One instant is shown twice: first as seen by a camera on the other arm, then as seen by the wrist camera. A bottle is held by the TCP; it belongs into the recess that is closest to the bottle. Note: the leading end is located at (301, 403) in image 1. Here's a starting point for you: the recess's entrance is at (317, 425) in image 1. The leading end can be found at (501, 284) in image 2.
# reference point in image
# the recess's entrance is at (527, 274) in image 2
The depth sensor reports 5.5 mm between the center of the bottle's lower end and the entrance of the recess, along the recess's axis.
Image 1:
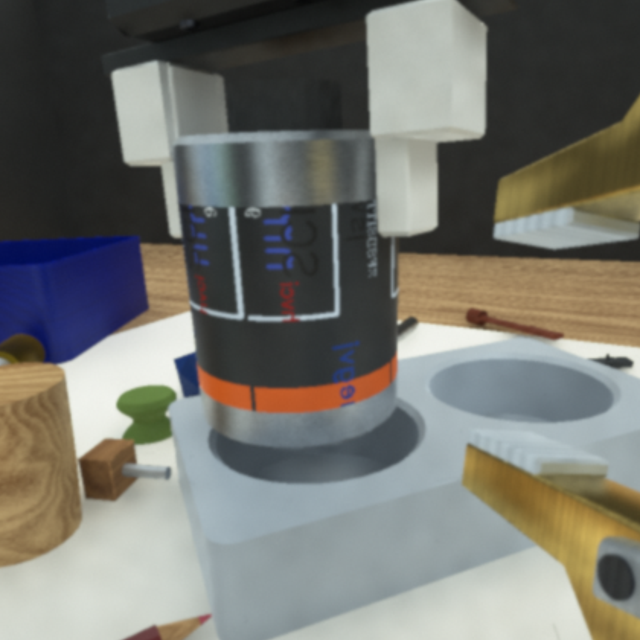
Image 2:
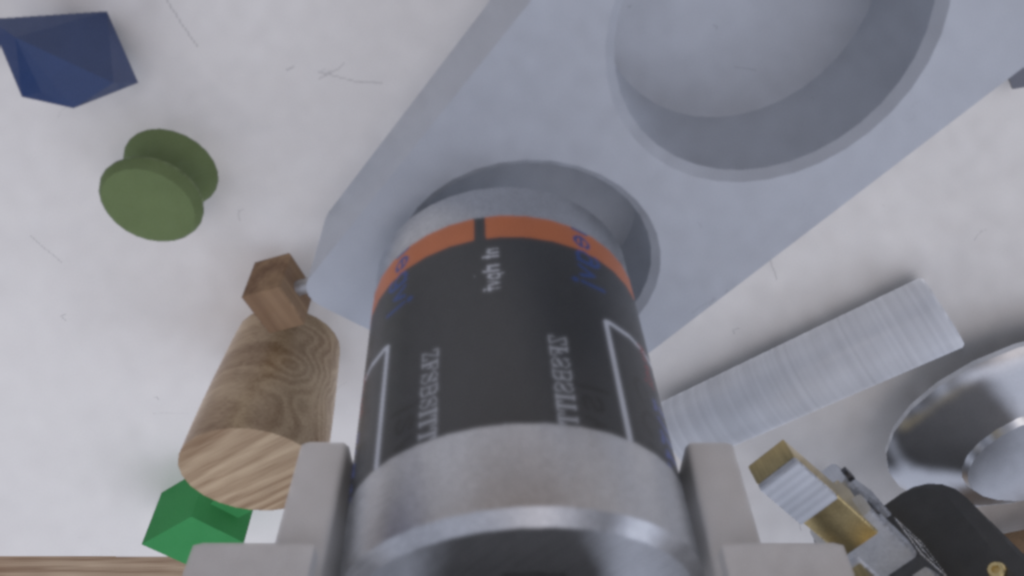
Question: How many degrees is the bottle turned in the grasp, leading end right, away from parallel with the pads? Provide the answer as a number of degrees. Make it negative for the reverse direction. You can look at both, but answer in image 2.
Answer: -3
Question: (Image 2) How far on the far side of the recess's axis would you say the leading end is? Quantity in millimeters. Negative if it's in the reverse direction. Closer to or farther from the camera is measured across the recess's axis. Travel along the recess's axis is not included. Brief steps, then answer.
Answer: Image 2: leading end at (501, 284), recess at (527, 274)
Image 1: leading end at (301, 403), recess at (317, 425)
Let g be the gap along the axis, d the offset away from image 2's camera, and s the offset to the right in image 2
s ≈ -6.6 mm
In image 2 it looks 2.1 mm out along the axis: 0.65 g + 0.76 d + 0.02 s = 2.1
In image 1 it looks 7.1 mm out along the axis: 0.9 g - 0.37 d - 0.22 s = 7.1
Solving: g = 5.5 mm, d = -1.8 mm
Answer: -1.8
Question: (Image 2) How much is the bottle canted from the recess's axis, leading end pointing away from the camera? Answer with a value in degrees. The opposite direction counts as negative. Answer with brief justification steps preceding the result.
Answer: If it were straight, the bottle would be seen about 41° from end-on
It's seen about 43° from end-on
Its back end leans 43 - 41 = 2° away from the camera, so its leading end points toward the camera
Answer: -2
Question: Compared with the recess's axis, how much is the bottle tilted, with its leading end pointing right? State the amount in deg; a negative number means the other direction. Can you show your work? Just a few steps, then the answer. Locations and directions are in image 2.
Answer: Leading end at (501, 284)
50 mm back along its center line: (513, 458)
If it were straight, that would be at (504, 454)
The difference has a component of 7.9 px right
At about 5.16 px/mm, that's 7.9 / 5.16 = 1.5 mm
Its back end leans asin(1.5 / 50) = 2° that way, so its leading end points left
Answer: -2
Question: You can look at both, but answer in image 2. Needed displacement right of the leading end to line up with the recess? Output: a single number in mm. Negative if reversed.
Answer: 6.6
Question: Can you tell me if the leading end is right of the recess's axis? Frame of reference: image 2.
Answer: No
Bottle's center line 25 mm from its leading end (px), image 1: (296, 328)
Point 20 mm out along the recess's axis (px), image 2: (531, 330)
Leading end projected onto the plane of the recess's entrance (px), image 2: (501, 269)
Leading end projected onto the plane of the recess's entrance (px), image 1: (302, 419)
